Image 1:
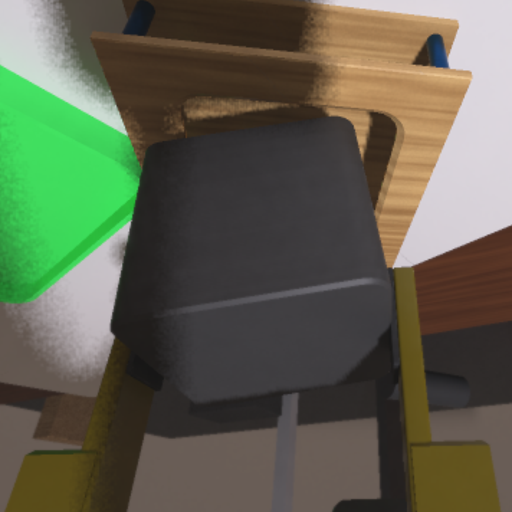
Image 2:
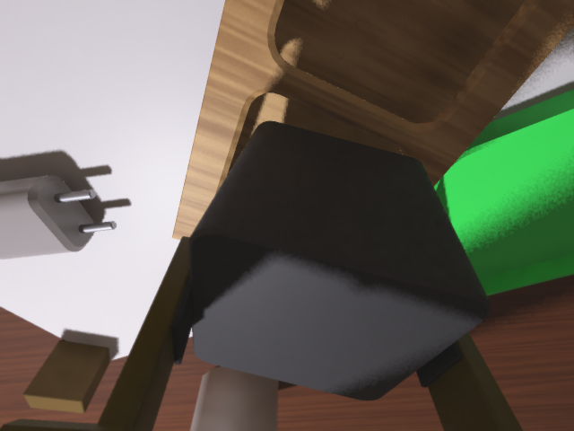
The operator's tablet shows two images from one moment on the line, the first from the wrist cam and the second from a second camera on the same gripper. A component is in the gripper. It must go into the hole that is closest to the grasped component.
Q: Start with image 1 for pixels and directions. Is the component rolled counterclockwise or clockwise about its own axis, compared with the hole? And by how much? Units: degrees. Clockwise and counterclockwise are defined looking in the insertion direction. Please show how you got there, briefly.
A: Across its leading end, its midline runs from (181, 212) to (356, 185)
Matched to the hole, that would run from (176, 201) to (355, 196)
So it's rolled about 11° counterclockwise
Final answer: Counterclockwise, 11°

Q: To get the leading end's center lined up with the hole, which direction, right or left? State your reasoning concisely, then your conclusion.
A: Leading end at (269, 198), hole at (290, 182)
Gap along the axis ≈ 6.9 mm
Pushed straight in, it lands at (271, 182)
Its miss has a component of 18.6 px left
Scale that way ≈ 3.13 px/mm
Offset = 18.6 / 3.13 = 5.9 mm
Final answer: Right

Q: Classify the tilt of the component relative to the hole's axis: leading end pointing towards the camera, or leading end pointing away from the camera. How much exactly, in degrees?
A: Away, 5°

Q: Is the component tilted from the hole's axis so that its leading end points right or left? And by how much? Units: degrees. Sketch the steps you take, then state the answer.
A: Leading end at (269, 198)
50 mm back along its center line: (276, 347)
If it were straight, that would be at (251, 354)
The difference has a component of 23.7 px right
At about 4.07 px/mm, that's 23.7 / 4.07 = 5.8 mm
Its tail end leans asin(5.8 / 50) = 7° that way, so its leading end points left
Final answer: Left, 7°
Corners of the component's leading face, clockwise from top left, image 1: (142, 144), (350, 113), (360, 237), (210, 261)
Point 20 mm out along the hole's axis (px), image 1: (285, 233)
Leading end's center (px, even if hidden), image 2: (319, 207)
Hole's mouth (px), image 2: (303, 193)
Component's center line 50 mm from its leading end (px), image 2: (308, 330)
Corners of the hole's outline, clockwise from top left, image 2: (256, 85), (414, 156), (333, 262), (210, 225)
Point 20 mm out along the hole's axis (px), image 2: (306, 225)
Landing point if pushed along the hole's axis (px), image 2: (317, 197)
